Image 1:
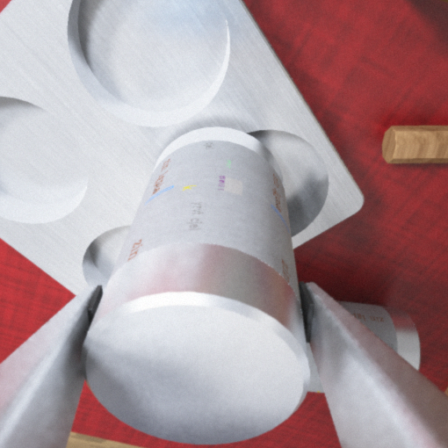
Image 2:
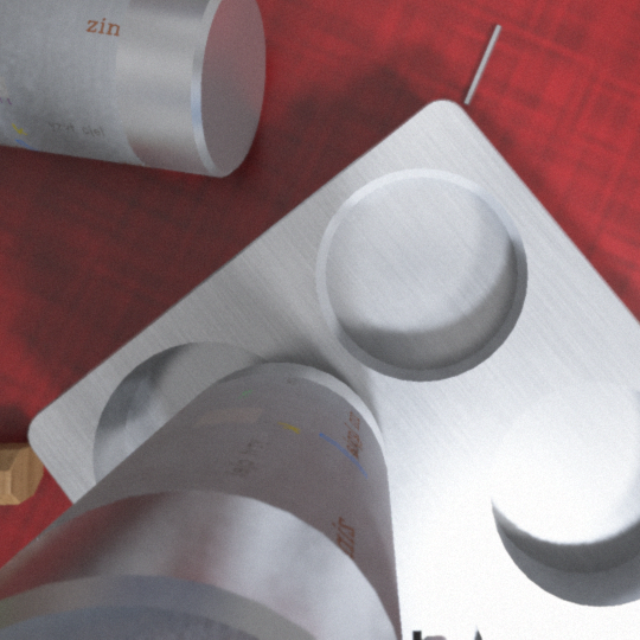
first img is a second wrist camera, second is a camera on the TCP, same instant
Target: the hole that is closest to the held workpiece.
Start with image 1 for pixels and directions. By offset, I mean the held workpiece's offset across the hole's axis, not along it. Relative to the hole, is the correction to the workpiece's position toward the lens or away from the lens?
Away from the lens
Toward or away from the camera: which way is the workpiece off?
Toward the camera
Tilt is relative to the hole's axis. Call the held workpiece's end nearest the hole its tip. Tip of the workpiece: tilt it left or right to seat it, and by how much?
Left by 5°
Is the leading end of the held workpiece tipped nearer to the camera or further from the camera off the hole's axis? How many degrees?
Further, 2°
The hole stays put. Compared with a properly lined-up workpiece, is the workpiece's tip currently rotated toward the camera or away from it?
The tip is rotated 2° away from the camera.
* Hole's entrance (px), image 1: [263, 192]
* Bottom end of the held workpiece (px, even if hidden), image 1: [217, 190]
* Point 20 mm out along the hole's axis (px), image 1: [267, 213]
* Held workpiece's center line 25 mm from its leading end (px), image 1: [214, 215]
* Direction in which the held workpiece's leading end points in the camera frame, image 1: [0.07, -0.60, 0.80]
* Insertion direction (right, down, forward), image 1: [-0.02, -0.62, 0.78]
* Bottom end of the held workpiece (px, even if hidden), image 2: [276, 472]
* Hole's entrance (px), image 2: [202, 452]
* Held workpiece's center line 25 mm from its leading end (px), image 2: [261, 509]
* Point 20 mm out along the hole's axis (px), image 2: [176, 475]
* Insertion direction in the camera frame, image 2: [-0.01, 0.08, 1.00]
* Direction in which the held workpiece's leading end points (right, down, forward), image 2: [-0.10, 0.06, 0.99]
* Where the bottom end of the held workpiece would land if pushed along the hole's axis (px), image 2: [281, 465]
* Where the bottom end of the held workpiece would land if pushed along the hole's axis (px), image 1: [217, 184]
